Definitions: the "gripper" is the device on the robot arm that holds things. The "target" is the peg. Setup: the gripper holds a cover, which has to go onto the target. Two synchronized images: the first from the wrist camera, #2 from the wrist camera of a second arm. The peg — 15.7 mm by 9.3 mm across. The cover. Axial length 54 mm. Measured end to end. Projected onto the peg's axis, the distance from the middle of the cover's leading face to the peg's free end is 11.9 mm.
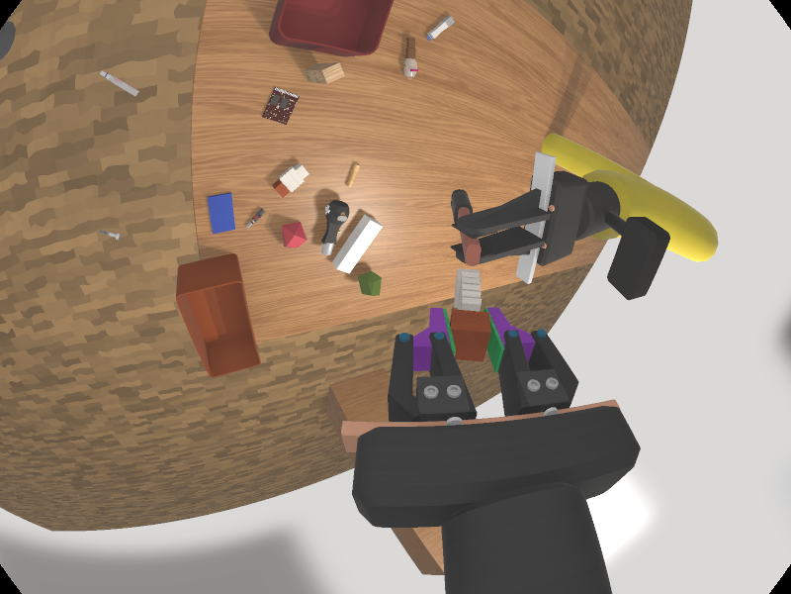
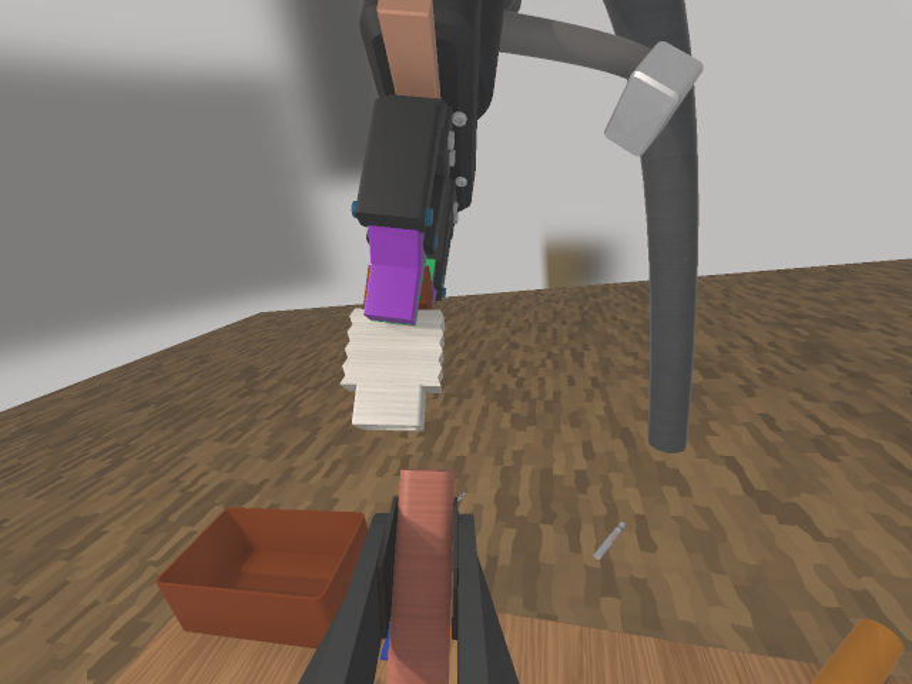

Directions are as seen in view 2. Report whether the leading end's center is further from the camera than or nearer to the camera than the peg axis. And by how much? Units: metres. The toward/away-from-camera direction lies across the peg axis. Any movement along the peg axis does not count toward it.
further, 0.0056 m

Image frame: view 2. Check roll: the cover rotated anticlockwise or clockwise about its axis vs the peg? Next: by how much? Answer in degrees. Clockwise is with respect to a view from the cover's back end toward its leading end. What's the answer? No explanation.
0°

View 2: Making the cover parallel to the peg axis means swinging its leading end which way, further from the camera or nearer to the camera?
further

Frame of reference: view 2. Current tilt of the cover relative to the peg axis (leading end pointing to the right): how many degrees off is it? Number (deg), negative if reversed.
0
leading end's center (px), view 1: [466, 283]
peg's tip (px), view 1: [473, 255]
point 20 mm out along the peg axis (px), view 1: [477, 272]
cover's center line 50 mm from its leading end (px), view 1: [467, 341]
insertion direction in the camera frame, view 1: [0.11, -0.61, 0.79]
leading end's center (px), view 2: [389, 428]
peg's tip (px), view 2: [427, 470]
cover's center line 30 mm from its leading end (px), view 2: [397, 339]
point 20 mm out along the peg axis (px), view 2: [431, 401]
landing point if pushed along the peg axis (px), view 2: [386, 468]
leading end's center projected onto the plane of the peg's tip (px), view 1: [465, 272]
